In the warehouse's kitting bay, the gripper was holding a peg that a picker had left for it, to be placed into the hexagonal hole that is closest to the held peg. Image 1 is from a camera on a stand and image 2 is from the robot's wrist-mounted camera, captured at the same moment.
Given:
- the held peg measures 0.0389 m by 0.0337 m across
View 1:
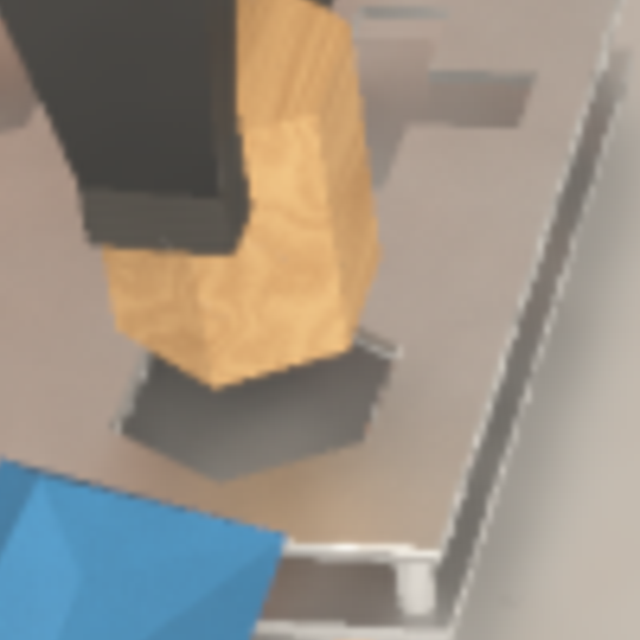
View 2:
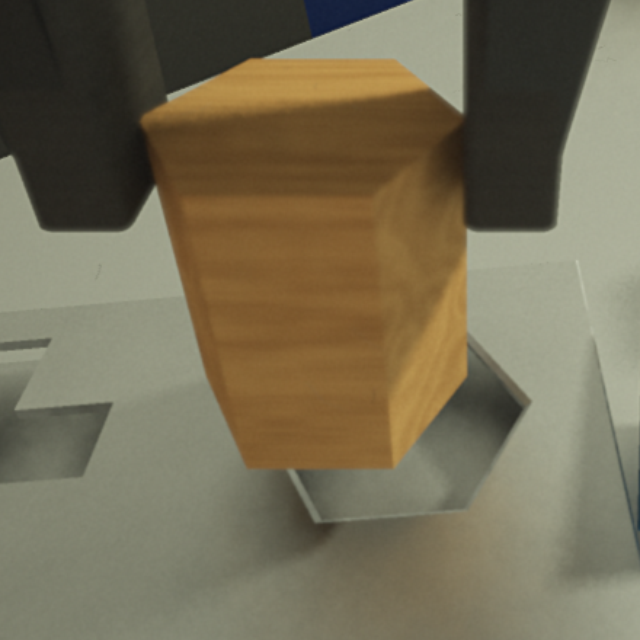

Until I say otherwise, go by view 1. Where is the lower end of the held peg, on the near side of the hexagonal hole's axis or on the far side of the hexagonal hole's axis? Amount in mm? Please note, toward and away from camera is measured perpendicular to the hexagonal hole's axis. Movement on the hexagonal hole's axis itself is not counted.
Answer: far side, 7.5 mm
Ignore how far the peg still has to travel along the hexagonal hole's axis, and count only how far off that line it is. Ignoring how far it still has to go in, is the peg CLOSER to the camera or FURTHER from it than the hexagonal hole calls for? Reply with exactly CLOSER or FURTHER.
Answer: FURTHER
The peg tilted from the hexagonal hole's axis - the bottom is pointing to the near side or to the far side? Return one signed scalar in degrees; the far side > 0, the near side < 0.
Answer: 6
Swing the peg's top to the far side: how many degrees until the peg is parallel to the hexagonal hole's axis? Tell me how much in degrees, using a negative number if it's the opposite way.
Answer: 6
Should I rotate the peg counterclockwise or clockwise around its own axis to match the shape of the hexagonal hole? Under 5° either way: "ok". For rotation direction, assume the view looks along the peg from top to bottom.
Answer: ok
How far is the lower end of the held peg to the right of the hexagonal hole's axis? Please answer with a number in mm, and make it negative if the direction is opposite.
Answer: 1.1
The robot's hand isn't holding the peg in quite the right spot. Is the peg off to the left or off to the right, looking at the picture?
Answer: It's off to the right.
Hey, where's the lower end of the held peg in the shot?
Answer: [249, 292]
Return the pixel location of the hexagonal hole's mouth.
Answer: [255, 387]
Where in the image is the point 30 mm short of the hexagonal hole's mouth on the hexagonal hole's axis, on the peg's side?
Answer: [230, 215]
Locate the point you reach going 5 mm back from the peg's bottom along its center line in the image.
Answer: [245, 266]
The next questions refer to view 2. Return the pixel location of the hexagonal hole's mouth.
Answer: [396, 412]
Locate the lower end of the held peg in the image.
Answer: [336, 376]
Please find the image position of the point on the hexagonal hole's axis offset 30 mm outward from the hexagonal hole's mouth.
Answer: [364, 268]
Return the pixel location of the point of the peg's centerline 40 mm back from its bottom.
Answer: [305, 141]
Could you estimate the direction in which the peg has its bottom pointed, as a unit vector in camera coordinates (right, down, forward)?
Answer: [0.00, 0.81, 0.59]
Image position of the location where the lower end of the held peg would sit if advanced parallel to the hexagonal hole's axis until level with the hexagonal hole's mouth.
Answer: [349, 423]
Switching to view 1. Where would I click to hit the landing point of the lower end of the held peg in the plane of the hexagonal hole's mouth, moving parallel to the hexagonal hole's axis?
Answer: [258, 354]
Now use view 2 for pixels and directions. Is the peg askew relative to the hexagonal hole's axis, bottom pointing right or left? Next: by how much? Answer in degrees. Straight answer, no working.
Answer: left, 6°
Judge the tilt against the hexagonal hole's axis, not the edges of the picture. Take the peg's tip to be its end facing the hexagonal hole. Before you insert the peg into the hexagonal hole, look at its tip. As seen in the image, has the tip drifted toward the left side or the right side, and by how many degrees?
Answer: The left side, 6 degrees
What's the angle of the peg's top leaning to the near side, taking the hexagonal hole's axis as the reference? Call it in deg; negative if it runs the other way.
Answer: 0
